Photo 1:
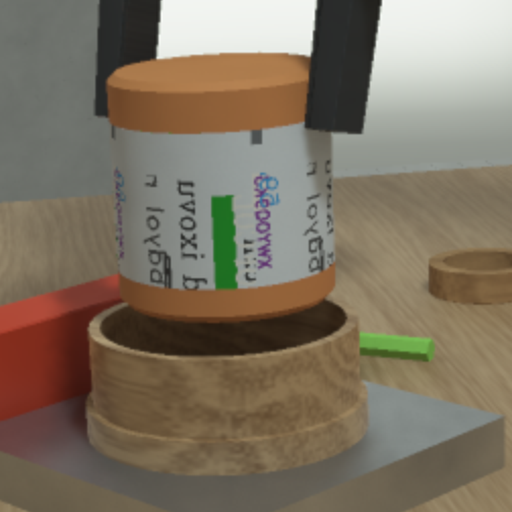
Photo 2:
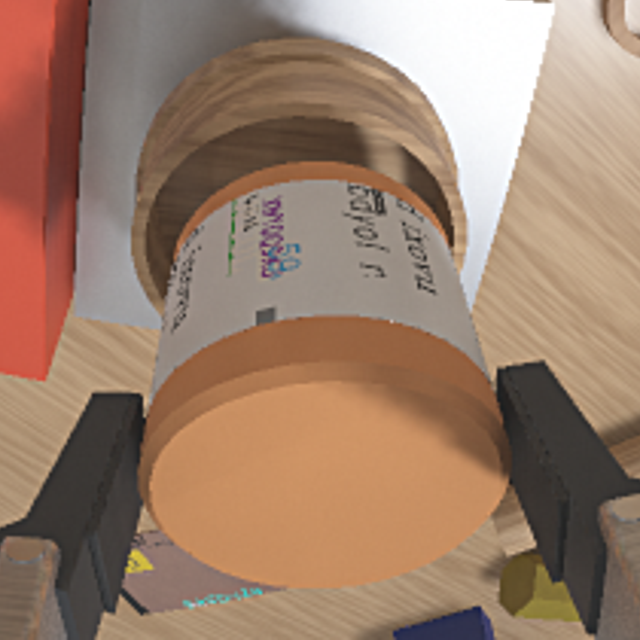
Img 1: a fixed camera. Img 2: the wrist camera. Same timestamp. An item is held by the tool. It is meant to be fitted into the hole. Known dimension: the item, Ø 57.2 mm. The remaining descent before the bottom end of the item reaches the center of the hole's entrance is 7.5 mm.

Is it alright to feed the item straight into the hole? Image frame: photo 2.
Yes. It's lined up and straight, so slide it straight in.
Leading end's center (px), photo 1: [227, 294]
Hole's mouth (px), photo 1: [222, 320]
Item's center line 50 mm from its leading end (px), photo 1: [219, 107]
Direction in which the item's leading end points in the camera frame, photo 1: [0.06, 0.95, 0.29]
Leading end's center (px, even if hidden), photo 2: [312, 274]
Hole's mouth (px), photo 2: [300, 252]
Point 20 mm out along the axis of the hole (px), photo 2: [302, 310]
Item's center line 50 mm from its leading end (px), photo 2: [323, 451]
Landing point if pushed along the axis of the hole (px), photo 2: [310, 253]
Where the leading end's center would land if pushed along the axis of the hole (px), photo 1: [228, 322]
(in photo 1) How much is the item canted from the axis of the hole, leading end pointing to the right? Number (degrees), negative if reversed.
0.0
